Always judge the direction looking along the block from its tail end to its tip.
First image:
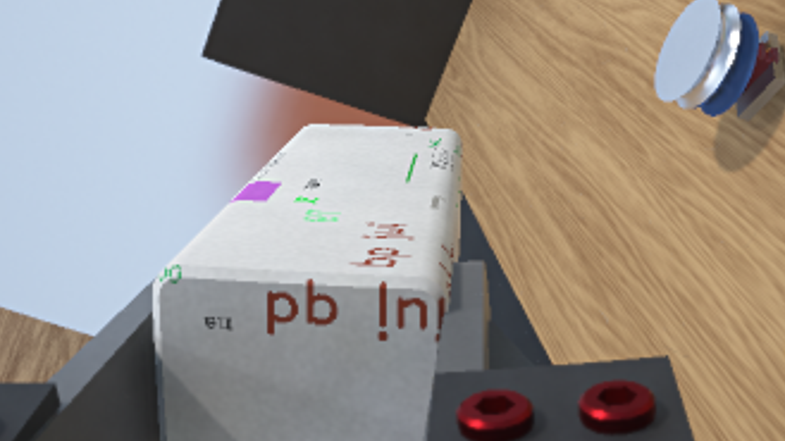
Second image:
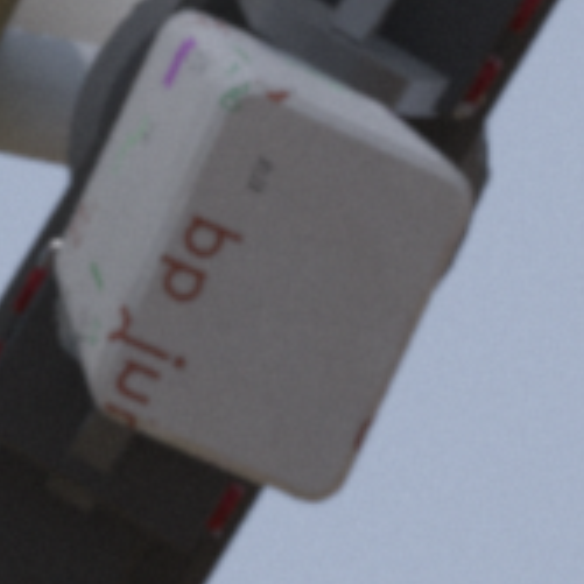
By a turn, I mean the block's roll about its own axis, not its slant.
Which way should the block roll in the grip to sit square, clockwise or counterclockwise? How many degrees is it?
Counterclockwise, 6.3°
